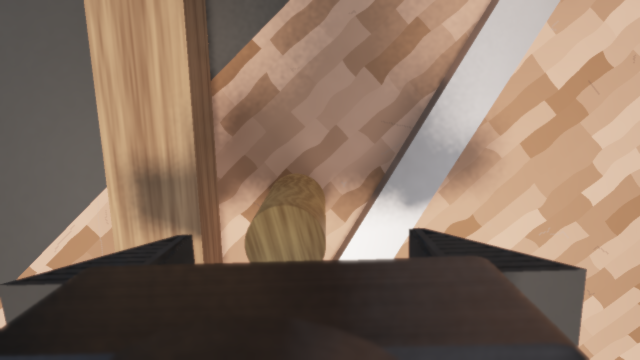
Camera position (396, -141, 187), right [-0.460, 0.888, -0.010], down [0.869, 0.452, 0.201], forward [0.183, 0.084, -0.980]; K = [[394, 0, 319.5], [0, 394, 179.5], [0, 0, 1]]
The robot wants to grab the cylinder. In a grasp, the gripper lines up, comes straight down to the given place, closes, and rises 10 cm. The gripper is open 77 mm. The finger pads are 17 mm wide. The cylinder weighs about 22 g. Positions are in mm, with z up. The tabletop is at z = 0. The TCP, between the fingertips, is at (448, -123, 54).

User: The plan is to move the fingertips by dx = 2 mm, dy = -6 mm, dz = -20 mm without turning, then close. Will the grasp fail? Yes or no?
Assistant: No
